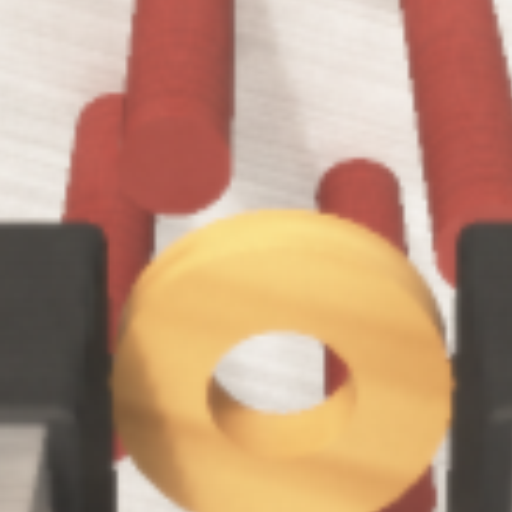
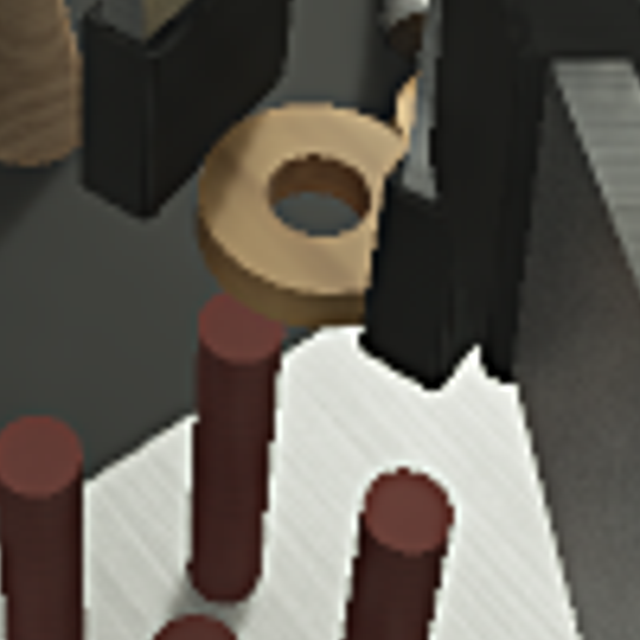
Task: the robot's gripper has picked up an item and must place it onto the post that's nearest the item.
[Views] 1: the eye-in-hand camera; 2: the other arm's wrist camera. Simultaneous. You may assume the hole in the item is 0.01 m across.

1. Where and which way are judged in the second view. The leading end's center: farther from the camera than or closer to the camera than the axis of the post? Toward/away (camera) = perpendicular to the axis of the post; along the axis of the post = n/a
Closer
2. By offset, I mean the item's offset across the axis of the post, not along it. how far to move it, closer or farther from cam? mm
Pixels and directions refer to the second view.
farther, 5.0 mm
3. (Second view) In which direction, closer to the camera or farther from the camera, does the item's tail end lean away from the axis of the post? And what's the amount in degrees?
Farther, 3°
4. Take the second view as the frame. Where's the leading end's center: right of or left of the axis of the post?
Right
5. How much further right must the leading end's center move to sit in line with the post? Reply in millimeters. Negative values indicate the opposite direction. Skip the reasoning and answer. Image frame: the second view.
-6.5
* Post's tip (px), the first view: (174, 167)
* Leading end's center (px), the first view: (281, 352)
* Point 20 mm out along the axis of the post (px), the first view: (165, 306)
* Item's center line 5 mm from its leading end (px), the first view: (281, 391)
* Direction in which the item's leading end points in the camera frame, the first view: [0.00, -0.45, 0.89]
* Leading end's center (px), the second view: (314, 233)
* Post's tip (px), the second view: (241, 325)
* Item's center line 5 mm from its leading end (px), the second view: (318, 199)
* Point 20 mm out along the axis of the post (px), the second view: (249, 210)
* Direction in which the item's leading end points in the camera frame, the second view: [-0.01, 0.76, 0.64]
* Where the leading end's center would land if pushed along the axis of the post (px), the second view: (299, 372)
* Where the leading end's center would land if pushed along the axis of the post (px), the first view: (278, 180)
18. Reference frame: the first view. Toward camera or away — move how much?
1.0 mm toward the camera.
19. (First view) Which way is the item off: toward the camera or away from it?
Away from the camera, 1.0 mm.
